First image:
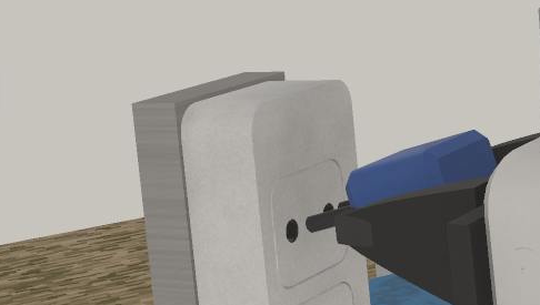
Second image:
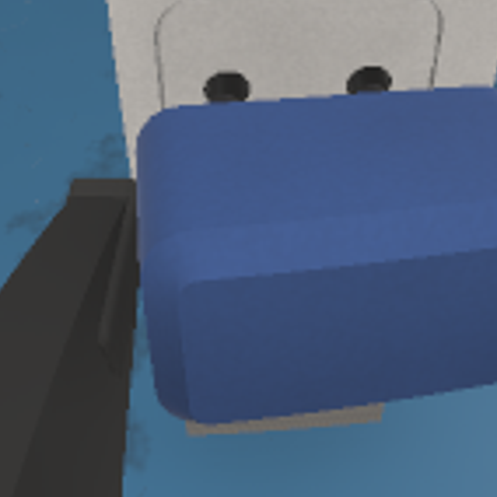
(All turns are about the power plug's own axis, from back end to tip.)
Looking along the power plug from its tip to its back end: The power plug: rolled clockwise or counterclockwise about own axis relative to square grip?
Counterclockwise
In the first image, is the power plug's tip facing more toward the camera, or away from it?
Away
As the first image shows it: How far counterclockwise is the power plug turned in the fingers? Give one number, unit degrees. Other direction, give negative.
-2
